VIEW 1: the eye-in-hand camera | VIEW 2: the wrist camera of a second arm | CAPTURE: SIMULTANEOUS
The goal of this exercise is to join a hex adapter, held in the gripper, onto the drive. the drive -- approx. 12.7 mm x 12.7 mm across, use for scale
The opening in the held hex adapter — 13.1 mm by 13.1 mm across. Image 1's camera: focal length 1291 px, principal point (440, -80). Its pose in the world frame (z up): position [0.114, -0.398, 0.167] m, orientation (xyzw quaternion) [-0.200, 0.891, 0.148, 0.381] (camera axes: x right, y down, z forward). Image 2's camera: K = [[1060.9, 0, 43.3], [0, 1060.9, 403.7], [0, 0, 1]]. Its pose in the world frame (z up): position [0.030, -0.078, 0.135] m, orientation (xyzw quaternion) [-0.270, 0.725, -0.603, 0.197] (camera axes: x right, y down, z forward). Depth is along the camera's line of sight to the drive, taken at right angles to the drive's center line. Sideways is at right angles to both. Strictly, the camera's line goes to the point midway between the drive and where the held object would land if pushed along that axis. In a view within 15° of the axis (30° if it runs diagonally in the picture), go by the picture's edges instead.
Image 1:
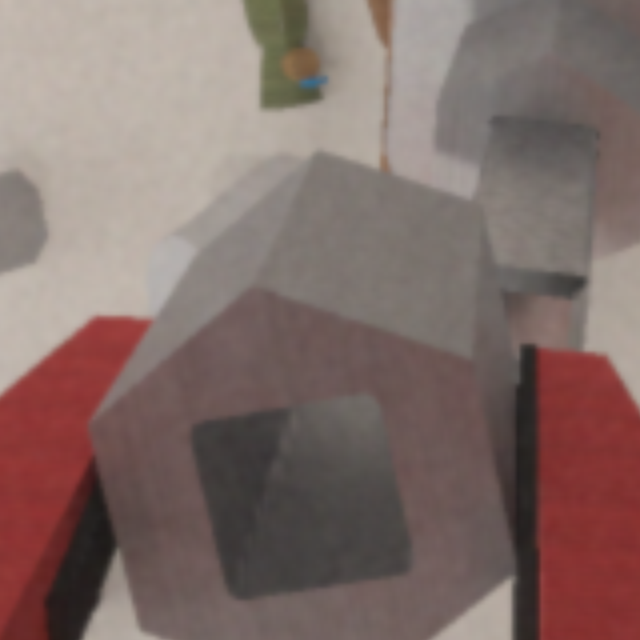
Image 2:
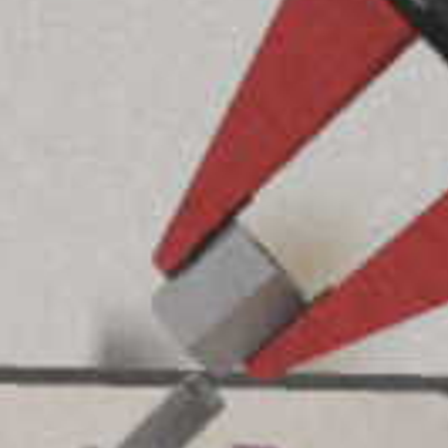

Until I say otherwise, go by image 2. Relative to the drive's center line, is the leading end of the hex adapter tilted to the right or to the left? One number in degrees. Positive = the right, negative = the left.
-4.7
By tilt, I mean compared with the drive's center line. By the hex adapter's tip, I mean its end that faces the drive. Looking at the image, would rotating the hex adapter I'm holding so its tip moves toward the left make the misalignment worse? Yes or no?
Yes
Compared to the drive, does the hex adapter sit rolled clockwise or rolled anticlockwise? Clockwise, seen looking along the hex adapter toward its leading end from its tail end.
Anticlockwise
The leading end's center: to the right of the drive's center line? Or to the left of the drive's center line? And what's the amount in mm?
Left, 14 mm
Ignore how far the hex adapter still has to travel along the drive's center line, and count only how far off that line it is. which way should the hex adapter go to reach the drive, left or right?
right
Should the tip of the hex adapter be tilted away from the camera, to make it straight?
Yes
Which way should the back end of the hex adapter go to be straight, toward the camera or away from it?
Toward the camera, by 5.5°.
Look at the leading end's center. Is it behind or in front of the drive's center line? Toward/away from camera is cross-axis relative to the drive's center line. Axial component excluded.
Behind
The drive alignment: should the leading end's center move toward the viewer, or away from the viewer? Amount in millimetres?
Toward, 5 mm
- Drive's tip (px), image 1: (516, 338)
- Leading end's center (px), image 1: (355, 309)
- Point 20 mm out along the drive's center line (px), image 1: (496, 477)
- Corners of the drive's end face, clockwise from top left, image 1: (463, 280), (578, 294), (568, 397), (456, 381)
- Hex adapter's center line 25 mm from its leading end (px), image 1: (312, 461)
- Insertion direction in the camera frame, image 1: [0.14, -0.23, 0.96]
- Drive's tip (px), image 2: (207, 390)
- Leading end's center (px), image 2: (185, 336)
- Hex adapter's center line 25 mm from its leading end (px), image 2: (258, 272)
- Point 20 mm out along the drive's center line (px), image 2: (261, 336)
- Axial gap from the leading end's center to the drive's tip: 5 mm
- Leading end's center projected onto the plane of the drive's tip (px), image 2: (173, 349)
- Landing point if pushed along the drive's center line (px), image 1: (365, 283)
